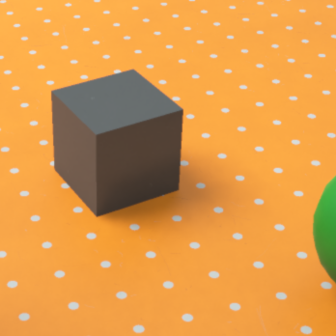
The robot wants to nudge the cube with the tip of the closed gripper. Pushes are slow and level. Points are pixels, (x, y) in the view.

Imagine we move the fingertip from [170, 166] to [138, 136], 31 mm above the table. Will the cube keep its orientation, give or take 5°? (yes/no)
no
